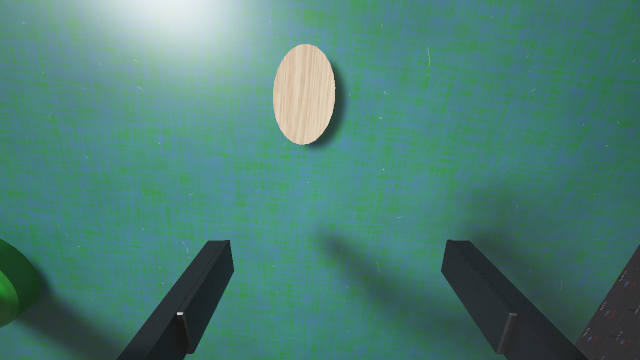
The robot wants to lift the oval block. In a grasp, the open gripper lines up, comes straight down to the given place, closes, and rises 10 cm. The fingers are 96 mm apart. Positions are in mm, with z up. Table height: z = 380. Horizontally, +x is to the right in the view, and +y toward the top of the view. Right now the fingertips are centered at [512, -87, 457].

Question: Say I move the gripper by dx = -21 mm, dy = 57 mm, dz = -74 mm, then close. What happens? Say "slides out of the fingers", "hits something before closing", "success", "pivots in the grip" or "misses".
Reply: success
